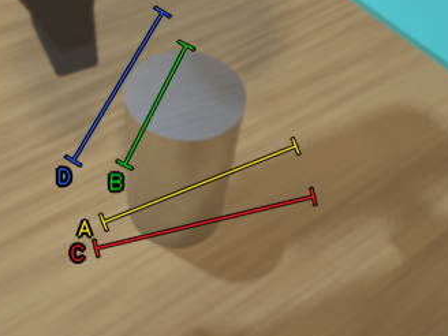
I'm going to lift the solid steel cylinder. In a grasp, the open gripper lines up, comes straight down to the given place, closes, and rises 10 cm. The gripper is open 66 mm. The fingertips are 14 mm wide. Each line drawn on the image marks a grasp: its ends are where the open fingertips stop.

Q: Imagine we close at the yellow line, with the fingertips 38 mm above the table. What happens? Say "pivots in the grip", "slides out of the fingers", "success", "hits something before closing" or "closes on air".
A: success
